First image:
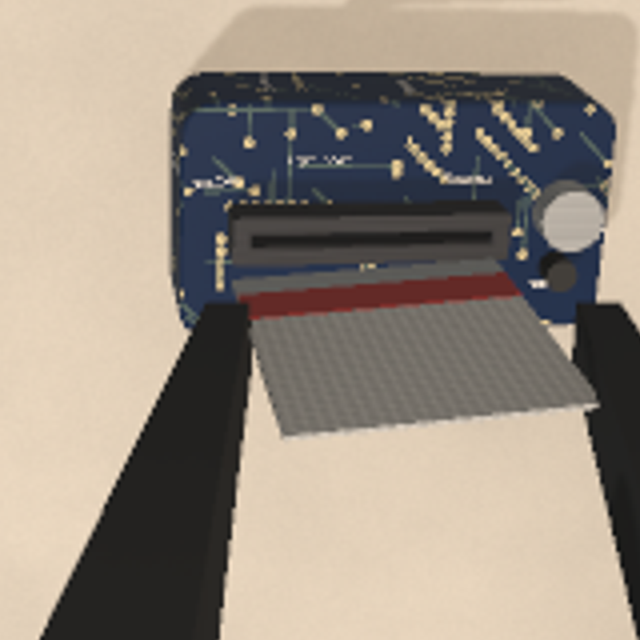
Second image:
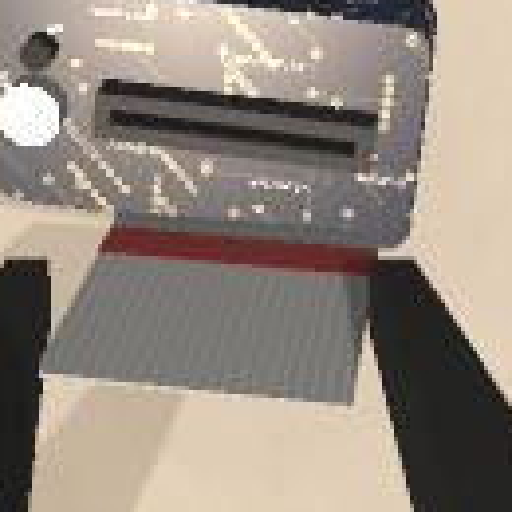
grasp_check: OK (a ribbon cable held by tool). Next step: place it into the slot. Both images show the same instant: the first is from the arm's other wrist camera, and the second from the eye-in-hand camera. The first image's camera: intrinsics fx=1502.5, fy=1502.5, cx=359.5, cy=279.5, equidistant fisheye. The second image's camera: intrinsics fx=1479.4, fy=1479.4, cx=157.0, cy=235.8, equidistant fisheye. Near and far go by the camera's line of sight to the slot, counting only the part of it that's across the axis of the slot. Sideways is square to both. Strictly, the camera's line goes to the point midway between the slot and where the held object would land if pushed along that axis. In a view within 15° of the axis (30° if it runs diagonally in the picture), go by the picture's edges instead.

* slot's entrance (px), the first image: [374, 239]
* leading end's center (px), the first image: [365, 272]
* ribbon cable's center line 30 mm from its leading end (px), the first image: [435, 401]
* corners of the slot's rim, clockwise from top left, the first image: [252, 237], [492, 232], [491, 242], [252, 248]
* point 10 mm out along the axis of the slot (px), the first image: [393, 272]
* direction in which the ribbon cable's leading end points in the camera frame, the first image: [-0.20, -0.38, 0.90]
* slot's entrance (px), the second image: [231, 133]
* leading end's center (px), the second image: [248, 225]
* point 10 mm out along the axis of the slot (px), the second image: [217, 166]
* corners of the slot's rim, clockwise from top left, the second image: [111, 111], [354, 144], [352, 154], [111, 122]
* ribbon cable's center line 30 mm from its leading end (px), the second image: [198, 368]
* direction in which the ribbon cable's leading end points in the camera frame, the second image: [0.20, -0.43, 0.88]
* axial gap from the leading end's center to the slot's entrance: 17.3 mm
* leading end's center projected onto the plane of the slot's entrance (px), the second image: [270, 162]
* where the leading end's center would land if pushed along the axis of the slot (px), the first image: [334, 216]
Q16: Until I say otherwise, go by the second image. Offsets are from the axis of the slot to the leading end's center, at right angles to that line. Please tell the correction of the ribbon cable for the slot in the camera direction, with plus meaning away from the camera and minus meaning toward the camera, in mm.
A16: -1.7 mm
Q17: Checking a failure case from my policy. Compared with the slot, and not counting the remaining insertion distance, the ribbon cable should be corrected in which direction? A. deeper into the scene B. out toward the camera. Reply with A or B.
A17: B
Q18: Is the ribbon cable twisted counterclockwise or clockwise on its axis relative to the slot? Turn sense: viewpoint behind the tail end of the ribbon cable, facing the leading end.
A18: counterclockwise
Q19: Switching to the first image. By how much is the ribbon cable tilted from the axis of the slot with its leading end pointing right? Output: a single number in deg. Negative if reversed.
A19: 0
